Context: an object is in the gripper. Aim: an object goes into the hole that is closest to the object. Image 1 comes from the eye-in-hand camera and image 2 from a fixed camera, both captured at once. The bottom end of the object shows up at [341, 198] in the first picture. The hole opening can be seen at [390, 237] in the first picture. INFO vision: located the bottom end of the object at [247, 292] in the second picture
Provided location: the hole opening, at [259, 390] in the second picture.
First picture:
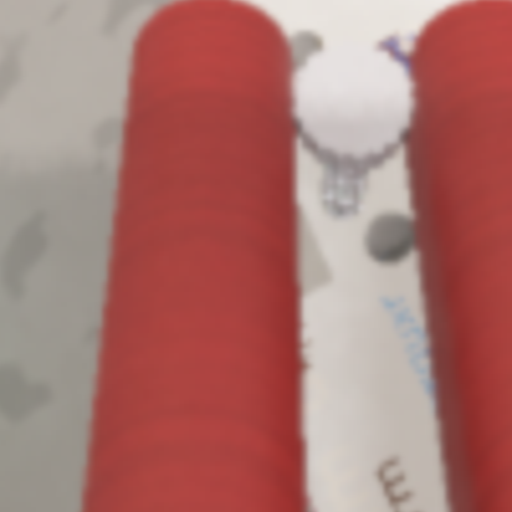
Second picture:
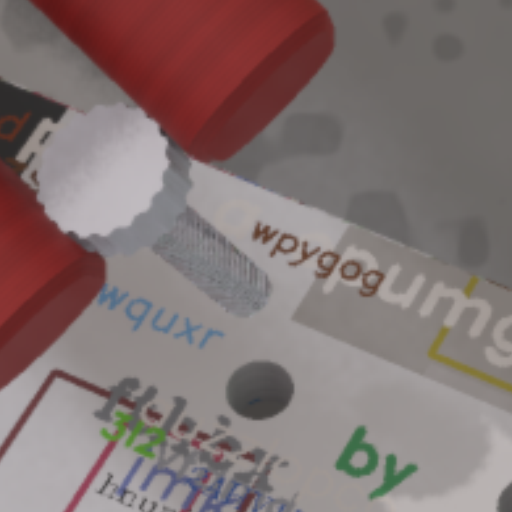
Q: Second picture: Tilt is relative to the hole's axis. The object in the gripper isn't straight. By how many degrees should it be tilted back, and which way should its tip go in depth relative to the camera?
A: 4.7°, tip toward the camera
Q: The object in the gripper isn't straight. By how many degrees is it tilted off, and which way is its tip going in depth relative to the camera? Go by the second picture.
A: 4.7°, tip away from the camera
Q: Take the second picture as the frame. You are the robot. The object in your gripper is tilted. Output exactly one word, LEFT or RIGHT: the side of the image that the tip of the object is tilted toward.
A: RIGHT
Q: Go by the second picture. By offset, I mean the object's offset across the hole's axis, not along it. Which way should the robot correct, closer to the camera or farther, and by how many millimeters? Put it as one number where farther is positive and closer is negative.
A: -1.5 mm
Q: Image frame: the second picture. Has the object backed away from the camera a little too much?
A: Yes
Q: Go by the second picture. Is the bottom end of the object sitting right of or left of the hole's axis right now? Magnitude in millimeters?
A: Right, 0.5 mm
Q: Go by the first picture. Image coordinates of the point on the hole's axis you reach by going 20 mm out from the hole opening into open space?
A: [324, 142]
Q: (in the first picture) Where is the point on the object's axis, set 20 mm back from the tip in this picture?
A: [351, 110]
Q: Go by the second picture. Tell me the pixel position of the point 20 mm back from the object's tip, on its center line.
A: [120, 184]
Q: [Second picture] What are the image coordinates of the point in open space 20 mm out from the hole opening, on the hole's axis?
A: [232, 248]
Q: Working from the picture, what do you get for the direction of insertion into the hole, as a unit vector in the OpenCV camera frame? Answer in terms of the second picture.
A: [-0.03, 0.52, 0.86]
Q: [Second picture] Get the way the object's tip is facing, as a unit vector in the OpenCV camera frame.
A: [0.29, 0.36, 0.89]
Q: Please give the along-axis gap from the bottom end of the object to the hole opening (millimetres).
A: 11.5 mm
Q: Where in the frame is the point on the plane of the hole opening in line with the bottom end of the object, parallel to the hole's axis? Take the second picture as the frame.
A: [262, 371]
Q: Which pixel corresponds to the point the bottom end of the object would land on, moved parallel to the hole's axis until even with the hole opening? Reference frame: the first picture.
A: [378, 250]
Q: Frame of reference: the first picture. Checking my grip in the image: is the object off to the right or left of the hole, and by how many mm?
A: Left, 1.2 mm
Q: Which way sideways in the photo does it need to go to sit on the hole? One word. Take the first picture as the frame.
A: right
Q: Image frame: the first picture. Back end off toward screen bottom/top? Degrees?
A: Toward screen bottom, 6.0°
